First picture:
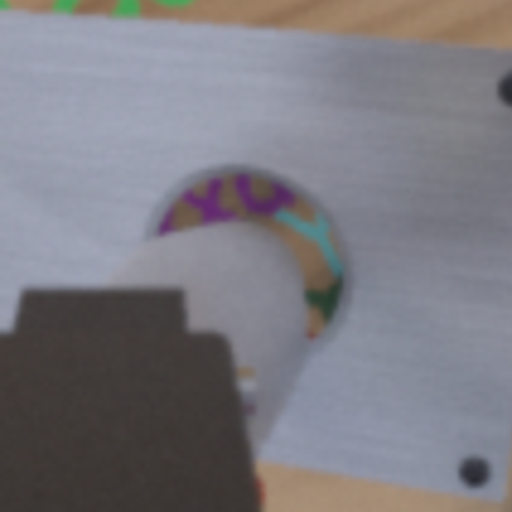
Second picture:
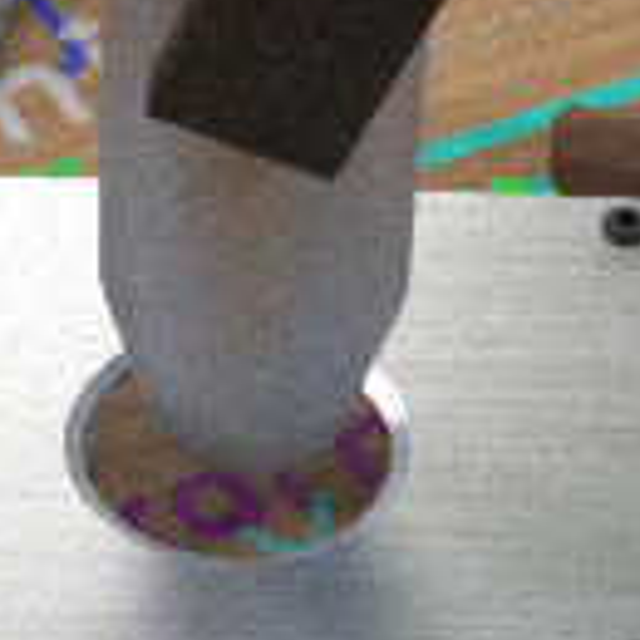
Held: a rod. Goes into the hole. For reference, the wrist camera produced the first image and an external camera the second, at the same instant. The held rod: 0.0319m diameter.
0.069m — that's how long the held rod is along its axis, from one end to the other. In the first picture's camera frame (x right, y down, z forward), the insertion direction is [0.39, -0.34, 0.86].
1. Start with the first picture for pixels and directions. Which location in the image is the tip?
(241,281)

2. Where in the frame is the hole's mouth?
(244,270)

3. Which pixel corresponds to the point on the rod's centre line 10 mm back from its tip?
(222,306)

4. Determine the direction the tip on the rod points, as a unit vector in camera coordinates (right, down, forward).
[0.38, -0.34, 0.86]

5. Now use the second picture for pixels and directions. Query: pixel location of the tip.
(247,405)

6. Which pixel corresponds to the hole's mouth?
(237,441)

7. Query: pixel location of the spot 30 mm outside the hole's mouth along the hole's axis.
(242,228)

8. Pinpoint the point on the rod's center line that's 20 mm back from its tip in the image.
(254,263)

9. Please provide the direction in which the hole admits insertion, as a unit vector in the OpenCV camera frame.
[0.01, 0.65, 0.76]

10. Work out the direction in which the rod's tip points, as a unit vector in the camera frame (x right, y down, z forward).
[-0.01, 0.66, 0.76]

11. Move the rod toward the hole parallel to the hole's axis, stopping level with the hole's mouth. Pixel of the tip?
(246,438)

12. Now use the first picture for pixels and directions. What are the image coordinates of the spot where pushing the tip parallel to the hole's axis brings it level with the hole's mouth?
(250,269)
